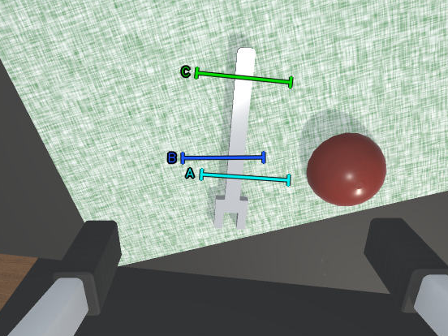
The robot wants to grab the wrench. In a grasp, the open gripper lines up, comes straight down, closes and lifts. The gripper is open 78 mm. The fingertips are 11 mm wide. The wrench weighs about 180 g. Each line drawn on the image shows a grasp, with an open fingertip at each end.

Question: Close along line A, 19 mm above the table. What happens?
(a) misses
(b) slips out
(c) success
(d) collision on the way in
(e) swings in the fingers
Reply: a
